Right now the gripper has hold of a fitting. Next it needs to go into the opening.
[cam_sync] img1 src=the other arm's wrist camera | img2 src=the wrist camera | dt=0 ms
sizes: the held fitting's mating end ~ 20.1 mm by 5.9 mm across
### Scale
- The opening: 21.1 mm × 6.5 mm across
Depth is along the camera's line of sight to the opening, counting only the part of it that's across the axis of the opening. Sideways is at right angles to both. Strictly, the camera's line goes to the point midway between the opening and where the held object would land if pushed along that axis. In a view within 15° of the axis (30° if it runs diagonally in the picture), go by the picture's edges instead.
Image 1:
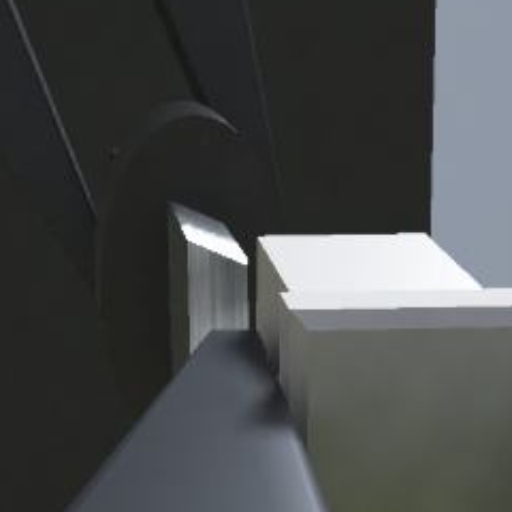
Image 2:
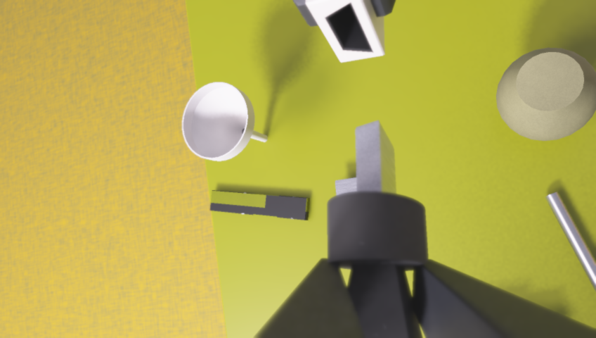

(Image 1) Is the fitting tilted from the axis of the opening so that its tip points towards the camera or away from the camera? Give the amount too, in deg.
towards, 1.7 degrees

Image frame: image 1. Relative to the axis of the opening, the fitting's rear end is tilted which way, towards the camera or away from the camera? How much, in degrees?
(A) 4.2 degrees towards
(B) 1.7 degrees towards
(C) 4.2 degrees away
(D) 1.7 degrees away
D
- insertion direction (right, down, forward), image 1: [0.05, 0.12, -0.99]

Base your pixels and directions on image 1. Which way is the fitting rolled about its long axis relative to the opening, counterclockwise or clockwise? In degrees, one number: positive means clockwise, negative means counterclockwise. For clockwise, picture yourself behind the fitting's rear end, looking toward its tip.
1.4
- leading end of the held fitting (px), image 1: (219, 337)

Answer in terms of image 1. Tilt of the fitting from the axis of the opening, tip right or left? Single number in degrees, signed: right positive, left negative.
1.5

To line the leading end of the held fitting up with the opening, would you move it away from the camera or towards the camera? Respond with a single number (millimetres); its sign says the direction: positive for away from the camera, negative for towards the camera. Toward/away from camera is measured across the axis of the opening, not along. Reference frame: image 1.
0
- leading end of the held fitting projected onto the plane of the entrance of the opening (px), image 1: (263, 453)
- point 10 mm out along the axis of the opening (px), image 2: (348, 67)
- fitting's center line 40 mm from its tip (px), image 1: (175, 244)
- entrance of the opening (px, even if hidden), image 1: (337, 413)
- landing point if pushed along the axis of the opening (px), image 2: (373, 34)
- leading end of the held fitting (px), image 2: (374, 135)
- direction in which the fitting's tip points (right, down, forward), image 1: [0.06, 0.08, -0.99]
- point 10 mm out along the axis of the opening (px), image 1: (312, 367)
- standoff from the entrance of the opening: 27 mm
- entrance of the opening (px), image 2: (348, 32)
